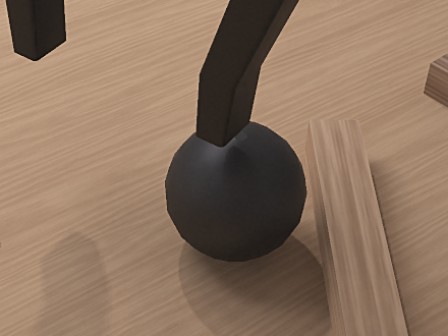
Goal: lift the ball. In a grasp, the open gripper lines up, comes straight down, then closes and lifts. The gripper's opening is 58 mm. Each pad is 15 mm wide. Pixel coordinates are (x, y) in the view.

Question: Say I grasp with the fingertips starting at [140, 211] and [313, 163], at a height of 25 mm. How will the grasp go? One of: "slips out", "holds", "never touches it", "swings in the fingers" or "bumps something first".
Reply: holds
